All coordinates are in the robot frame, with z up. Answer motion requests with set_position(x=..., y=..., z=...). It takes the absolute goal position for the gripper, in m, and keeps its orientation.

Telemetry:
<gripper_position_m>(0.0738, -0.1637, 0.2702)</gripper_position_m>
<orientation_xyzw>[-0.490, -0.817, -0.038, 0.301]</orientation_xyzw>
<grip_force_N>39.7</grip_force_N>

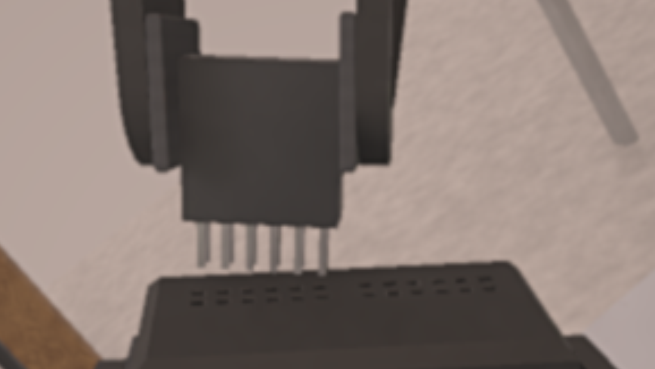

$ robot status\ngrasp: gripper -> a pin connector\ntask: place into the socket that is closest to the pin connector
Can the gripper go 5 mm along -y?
set_position(x=0.0738, y=-0.1687, z=0.2702)
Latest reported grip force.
39.7 N
